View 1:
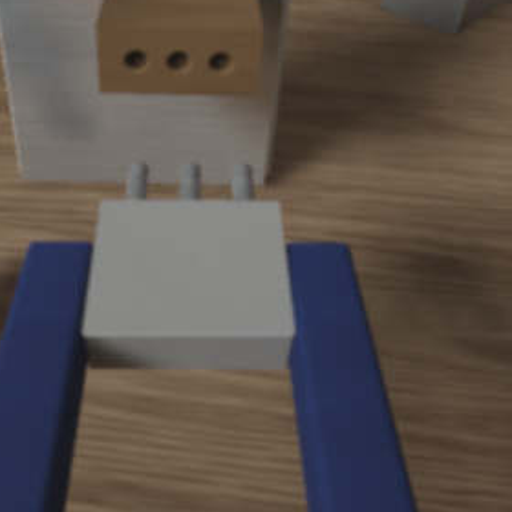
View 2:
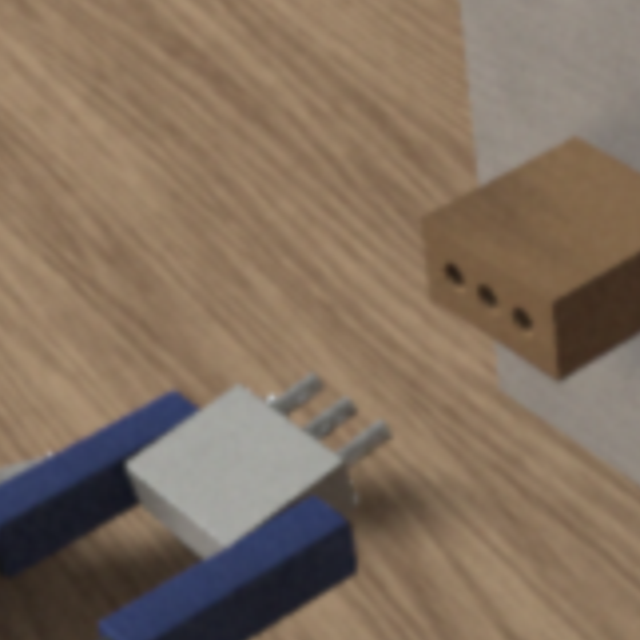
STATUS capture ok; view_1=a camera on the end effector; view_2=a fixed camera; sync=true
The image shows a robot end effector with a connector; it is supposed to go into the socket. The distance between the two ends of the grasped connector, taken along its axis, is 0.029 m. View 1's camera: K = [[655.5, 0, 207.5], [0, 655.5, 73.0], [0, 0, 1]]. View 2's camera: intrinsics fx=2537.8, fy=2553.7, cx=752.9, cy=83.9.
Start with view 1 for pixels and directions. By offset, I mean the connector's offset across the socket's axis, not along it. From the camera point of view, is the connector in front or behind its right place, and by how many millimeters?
Behind, 2.5 mm

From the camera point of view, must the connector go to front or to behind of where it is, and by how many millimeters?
To front, 2.5 mm

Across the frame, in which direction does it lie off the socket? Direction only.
right

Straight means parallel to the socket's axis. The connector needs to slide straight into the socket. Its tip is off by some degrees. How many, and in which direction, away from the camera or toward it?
8 degrees, toward the camera.

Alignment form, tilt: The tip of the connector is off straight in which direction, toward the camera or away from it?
The tip is off straight by 8° toward the camera.
